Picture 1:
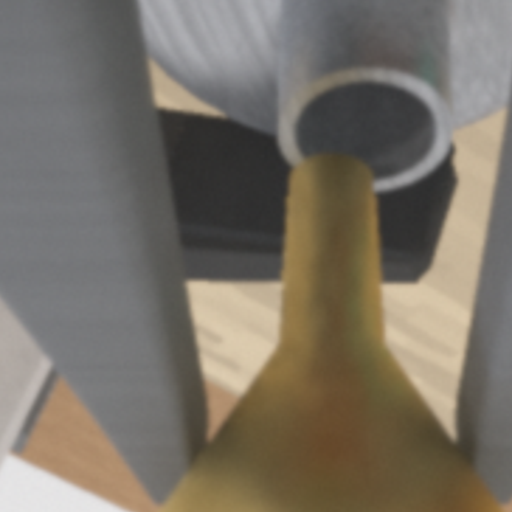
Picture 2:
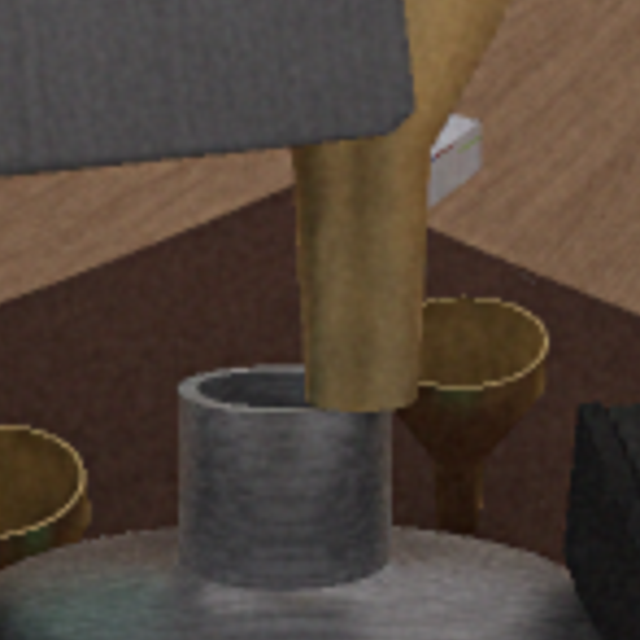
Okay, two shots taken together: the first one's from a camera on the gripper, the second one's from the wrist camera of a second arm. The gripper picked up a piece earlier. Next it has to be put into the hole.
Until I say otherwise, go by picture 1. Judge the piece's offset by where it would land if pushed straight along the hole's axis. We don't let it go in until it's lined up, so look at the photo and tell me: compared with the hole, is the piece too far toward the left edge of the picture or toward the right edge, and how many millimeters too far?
Toward the left edge, 3.8 mm

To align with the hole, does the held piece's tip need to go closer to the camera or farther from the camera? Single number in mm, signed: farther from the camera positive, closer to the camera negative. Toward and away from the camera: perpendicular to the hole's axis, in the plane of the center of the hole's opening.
-7.5

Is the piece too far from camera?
Yes
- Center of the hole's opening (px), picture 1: [365, 134]
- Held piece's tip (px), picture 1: [331, 181]
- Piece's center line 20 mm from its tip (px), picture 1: [331, 333]
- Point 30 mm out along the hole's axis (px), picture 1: [368, 379]
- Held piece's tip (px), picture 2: [361, 398]
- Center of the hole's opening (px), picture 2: [284, 388]
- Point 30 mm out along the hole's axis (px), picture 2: [284, 63]
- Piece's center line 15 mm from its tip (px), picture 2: [361, 232]
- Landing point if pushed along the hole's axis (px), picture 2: [361, 400]
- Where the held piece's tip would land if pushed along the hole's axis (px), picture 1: [331, 180]

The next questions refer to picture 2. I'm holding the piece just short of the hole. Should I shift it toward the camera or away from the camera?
I should shift it away from the camera.

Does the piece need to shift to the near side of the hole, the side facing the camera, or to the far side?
far
